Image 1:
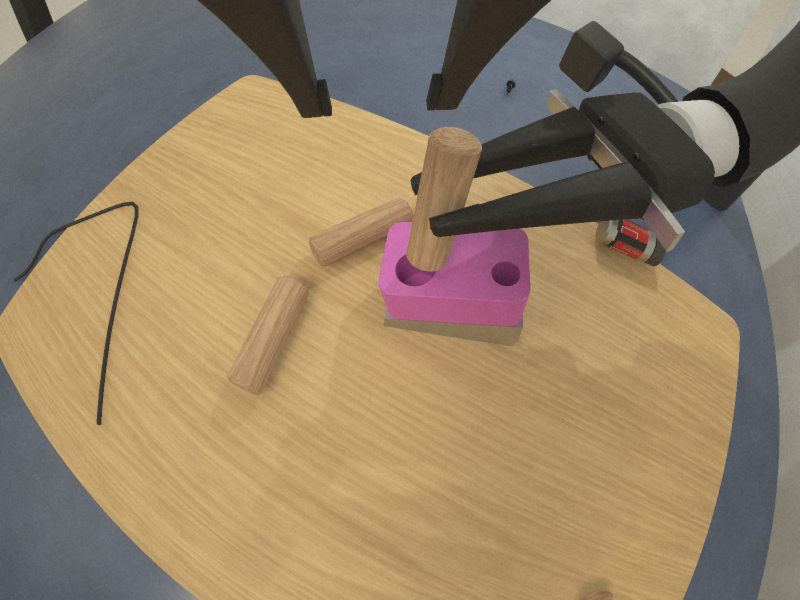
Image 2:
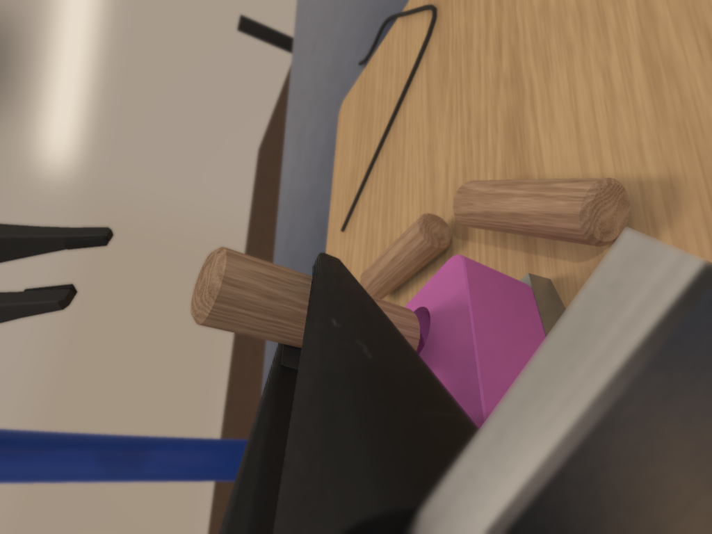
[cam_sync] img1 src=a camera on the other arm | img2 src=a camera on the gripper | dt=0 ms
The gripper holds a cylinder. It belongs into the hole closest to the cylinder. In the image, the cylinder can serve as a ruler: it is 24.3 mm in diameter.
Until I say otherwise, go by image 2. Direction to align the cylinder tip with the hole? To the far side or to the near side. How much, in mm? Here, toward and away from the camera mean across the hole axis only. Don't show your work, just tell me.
6.7 mm to the far side
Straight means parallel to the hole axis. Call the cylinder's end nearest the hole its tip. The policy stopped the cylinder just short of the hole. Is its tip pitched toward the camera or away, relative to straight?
Its tip is pitched away from the camera.
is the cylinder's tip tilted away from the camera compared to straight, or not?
yes
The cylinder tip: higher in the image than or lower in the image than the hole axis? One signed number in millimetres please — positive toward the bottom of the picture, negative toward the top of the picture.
3.4
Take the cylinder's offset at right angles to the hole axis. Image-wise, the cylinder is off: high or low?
Low
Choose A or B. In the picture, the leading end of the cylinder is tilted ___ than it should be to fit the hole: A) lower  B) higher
B
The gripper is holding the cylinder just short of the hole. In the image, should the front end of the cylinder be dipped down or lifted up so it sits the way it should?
down
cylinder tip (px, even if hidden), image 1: [426, 257]
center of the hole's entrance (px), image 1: [415, 268]
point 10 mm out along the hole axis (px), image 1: [413, 259]
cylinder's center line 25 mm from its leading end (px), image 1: [434, 226]
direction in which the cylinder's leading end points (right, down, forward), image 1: [-0.12, 0.60, 0.79]
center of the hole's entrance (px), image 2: [414, 334]
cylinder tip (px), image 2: [402, 338]
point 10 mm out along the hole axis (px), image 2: [393, 326]
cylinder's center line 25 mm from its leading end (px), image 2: [351, 324]
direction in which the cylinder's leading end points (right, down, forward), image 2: [0.80, 0.30, 0.52]
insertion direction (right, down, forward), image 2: [0.90, 0.36, 0.24]
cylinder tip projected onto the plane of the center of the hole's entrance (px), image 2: [418, 344]
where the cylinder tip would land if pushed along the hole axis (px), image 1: [427, 264]
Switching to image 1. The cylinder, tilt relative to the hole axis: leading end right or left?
left
